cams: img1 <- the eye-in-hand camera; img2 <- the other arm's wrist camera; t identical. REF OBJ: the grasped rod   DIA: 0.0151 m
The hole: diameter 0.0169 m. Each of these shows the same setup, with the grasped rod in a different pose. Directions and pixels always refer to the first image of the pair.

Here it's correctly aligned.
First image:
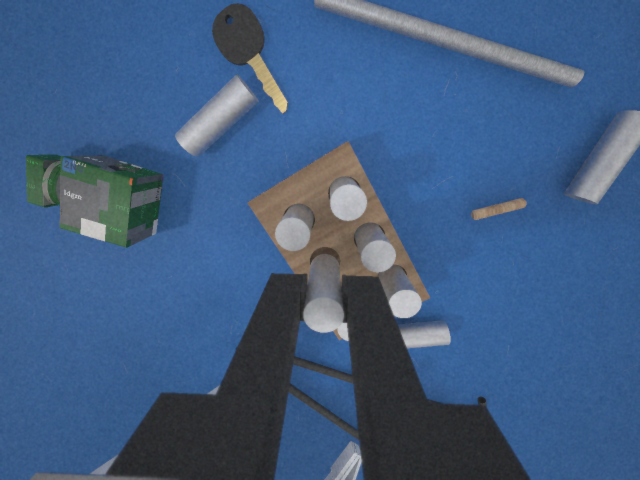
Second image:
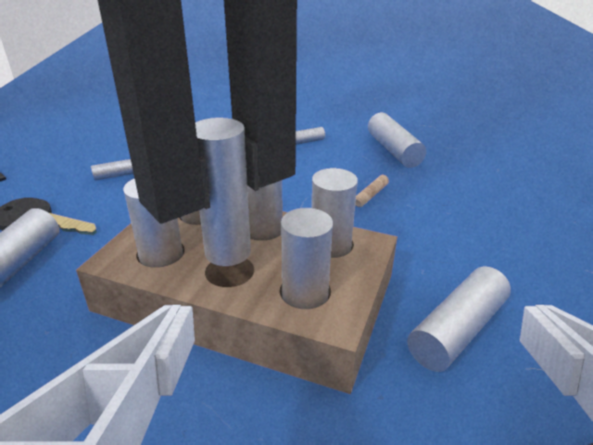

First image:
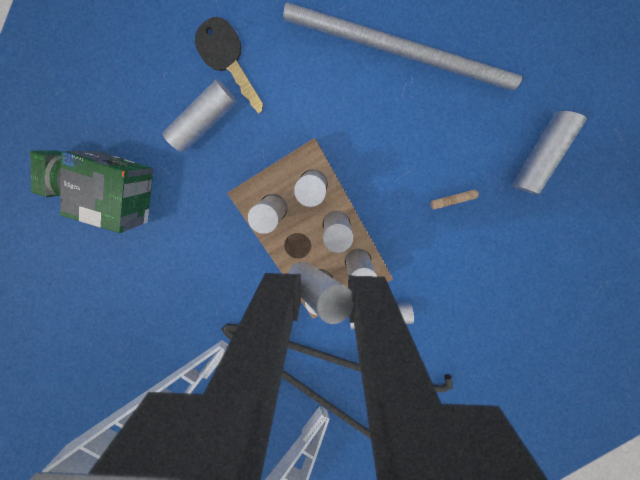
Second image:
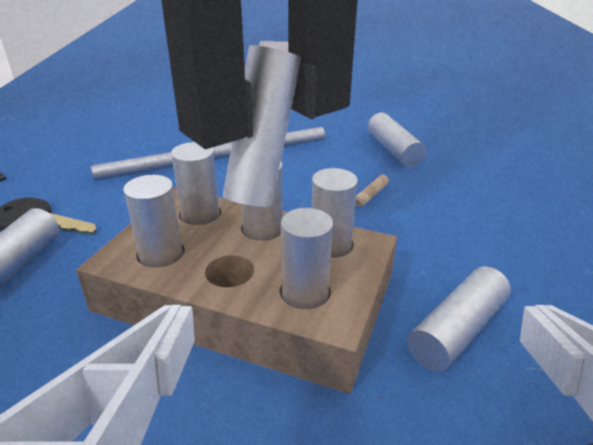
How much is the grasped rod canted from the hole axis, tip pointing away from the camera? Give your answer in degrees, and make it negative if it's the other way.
16

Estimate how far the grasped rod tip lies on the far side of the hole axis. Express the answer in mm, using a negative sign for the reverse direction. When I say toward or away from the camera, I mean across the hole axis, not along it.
5

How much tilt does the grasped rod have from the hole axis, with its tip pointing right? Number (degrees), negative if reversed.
-19
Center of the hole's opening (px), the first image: (297, 245)
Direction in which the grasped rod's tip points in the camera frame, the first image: [-0.36, -0.12, 0.93]

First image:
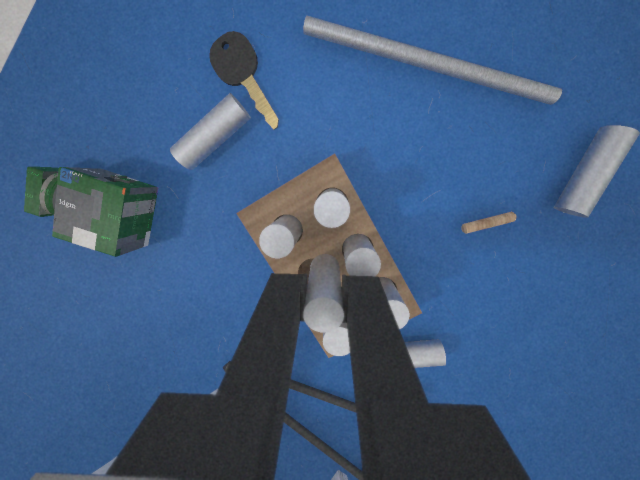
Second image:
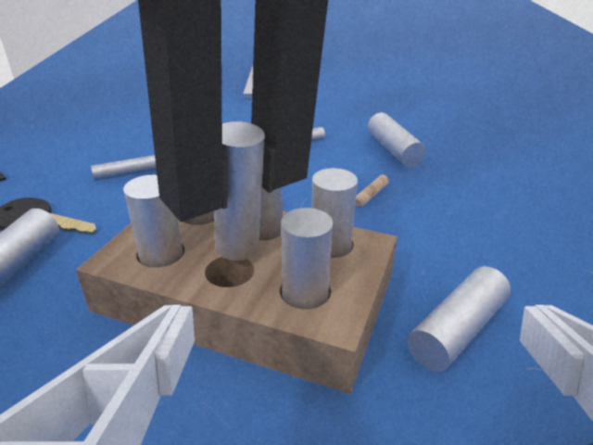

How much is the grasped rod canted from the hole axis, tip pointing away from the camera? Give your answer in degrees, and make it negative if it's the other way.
-6

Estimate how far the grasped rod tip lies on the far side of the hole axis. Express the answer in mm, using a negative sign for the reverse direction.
-6

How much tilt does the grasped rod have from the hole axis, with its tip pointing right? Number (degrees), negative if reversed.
-2
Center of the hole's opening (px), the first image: (313, 273)
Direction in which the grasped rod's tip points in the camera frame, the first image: [0.03, -0.31, 0.95]
